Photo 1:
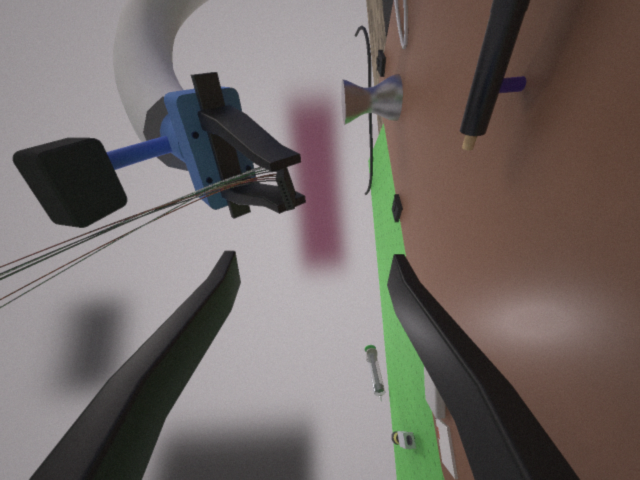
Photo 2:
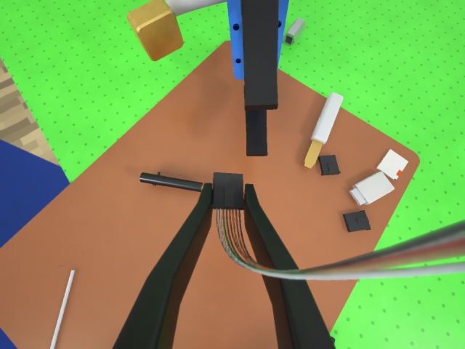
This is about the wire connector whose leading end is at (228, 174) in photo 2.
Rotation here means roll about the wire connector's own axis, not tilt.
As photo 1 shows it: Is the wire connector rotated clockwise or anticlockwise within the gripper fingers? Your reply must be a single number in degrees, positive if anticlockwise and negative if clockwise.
10.4
